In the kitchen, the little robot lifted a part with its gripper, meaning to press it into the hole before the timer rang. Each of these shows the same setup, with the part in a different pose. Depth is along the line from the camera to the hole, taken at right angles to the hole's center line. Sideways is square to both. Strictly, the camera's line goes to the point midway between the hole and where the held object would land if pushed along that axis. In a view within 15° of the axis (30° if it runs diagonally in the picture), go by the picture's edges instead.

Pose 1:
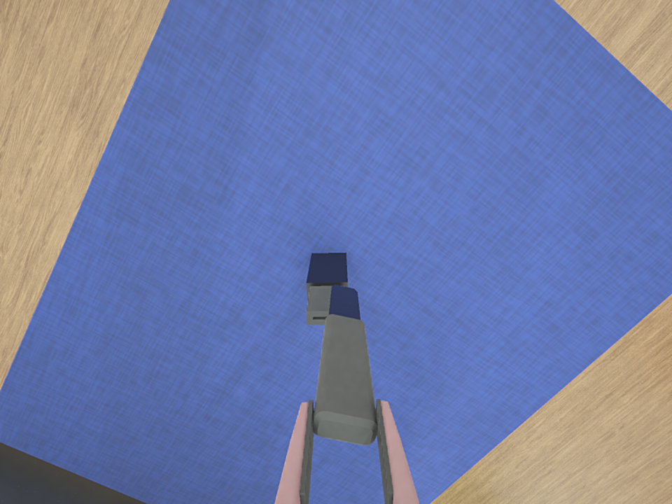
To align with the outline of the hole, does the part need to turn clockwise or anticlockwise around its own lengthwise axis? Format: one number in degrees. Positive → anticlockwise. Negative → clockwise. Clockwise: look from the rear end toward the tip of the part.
+13
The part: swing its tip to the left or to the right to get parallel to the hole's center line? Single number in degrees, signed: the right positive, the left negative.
-1
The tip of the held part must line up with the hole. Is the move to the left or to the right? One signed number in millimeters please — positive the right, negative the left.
-14.0
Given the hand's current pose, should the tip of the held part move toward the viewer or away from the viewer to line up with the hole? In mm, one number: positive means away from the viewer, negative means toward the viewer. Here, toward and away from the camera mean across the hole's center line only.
+27.9
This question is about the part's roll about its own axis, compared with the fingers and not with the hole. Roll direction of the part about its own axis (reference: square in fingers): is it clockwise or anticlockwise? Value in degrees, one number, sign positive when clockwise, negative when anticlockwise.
+13
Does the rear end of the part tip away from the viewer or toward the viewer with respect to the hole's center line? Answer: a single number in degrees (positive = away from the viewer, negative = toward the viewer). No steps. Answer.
-8
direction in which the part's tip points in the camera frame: [0.02, -0.24, 0.97]

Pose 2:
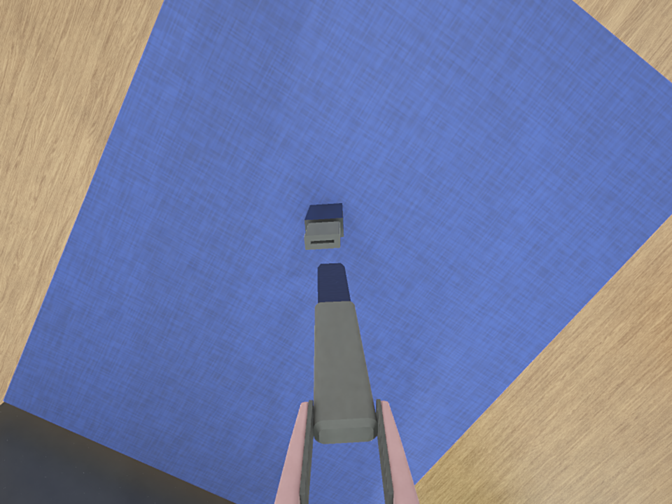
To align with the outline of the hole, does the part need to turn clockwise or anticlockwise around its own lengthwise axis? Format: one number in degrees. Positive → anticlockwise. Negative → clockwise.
+2
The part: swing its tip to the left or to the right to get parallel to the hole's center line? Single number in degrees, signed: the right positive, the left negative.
+4
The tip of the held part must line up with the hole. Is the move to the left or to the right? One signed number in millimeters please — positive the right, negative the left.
-8.6
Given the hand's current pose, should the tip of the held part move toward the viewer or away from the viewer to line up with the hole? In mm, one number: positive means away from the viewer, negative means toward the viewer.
-1.8
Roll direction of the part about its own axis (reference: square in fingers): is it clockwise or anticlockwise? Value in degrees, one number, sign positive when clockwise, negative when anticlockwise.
0
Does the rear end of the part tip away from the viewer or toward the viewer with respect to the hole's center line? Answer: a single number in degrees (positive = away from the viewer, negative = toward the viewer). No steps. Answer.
+2
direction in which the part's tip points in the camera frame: [-0.05, -0.36, 0.93]

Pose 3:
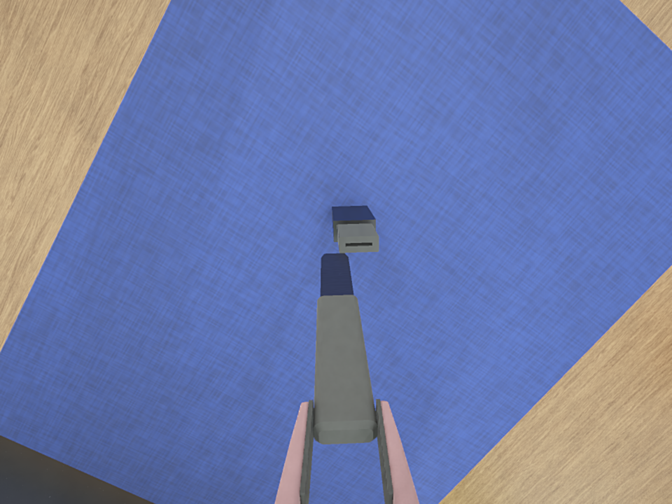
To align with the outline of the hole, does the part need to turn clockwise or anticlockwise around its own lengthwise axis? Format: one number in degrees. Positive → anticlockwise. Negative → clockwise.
0
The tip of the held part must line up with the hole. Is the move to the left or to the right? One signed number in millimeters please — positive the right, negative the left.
+19.4
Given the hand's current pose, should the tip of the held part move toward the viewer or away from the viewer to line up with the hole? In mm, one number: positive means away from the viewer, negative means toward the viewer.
-0.3
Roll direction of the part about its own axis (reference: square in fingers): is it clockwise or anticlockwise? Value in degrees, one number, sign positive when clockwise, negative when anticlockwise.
0
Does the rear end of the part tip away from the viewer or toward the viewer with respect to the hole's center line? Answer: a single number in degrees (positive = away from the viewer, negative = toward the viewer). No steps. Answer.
+7
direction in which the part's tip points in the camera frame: [-0.03, -0.41, 0.91]

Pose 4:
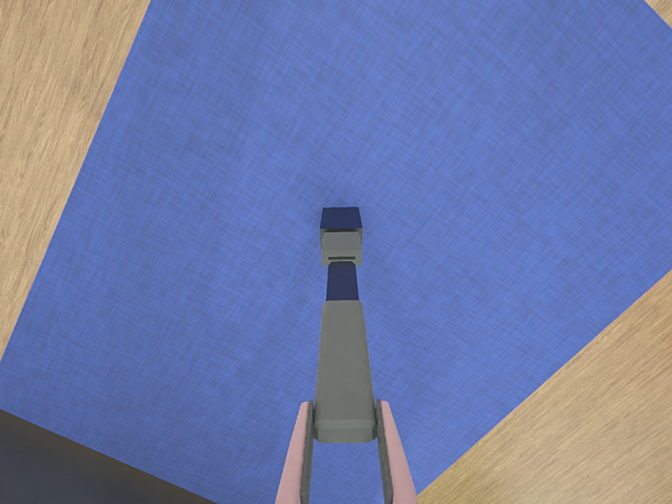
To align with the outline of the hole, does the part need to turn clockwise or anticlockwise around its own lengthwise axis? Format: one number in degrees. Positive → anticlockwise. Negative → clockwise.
0
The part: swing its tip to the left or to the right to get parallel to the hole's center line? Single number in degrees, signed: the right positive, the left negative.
0
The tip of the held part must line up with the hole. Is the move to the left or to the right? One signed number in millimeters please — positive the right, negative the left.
0.0
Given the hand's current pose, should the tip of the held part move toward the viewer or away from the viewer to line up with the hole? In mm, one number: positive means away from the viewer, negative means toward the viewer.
0.0
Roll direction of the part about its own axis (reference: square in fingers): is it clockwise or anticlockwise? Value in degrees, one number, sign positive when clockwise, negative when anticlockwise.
0
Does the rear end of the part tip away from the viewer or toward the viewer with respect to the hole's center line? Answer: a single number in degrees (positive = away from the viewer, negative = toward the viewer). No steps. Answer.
0
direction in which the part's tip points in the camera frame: [0.01, -0.37, 0.93]

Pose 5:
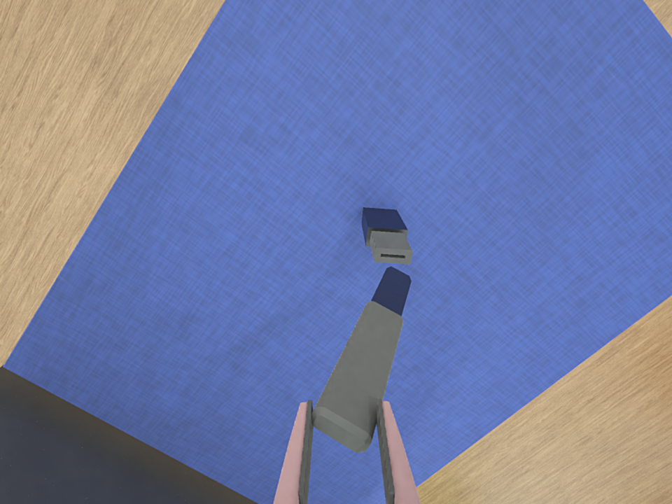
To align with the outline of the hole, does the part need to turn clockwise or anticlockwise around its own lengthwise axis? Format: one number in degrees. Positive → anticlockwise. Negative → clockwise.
+19
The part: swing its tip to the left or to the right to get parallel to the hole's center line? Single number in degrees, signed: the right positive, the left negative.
-15
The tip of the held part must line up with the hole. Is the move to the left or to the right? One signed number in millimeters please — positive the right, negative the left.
-0.9
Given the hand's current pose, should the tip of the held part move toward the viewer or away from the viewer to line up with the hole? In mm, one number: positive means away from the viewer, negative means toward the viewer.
+2.0
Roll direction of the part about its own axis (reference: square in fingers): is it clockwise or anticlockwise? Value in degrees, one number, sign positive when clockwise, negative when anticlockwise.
+25
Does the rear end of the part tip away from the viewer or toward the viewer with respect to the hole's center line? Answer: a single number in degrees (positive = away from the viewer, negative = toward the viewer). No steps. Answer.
-8
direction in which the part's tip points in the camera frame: [0.30, -0.32, 0.90]
